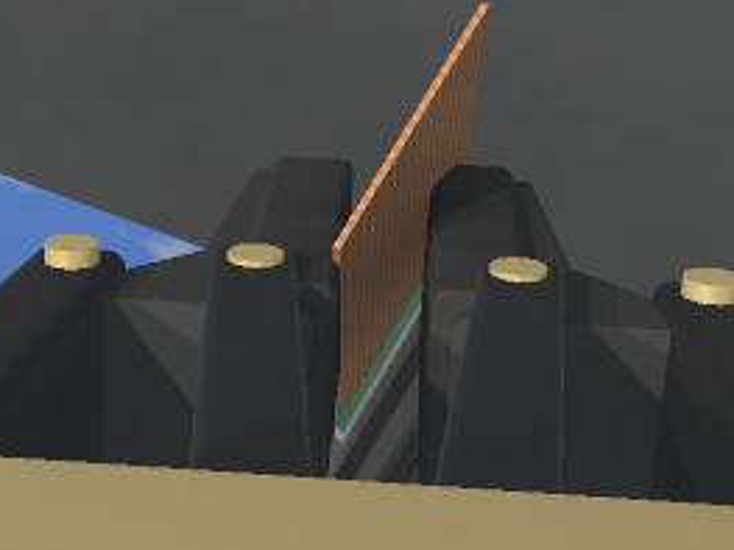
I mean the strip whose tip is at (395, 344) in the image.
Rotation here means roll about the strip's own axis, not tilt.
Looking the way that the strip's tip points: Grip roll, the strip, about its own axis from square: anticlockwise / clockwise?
clockwise

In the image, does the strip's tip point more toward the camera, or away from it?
away

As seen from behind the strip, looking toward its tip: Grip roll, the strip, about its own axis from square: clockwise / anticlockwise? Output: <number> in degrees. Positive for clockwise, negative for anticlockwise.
26
